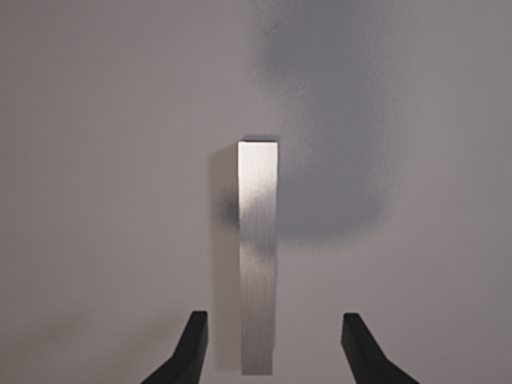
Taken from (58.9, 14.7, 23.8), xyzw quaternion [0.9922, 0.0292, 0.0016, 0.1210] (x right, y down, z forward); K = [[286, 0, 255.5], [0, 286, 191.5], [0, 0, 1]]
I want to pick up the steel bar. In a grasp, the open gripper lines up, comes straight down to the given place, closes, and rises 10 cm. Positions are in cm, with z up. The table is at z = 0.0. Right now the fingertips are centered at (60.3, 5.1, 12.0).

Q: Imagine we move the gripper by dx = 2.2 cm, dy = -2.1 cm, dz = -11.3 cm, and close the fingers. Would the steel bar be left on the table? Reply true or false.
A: true
